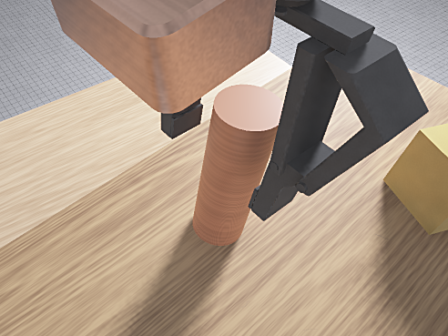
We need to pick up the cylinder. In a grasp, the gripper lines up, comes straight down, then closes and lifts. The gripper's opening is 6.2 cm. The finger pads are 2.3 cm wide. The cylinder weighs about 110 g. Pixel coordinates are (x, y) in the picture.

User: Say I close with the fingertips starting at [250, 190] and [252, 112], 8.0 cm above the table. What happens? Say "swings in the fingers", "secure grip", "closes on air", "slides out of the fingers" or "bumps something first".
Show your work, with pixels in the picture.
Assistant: Way in: clear.
The fingers overlap it by 3.0 cm from their tips.
Width at the pads: 3.6 cm
Once gripped, the pads press on it head-on.
Weight: about 110 g
Center of mass: [230, 175], 0.9 cm horizontally from the middle of where it's gripped
The pads can hold that.
Answer: secure grip
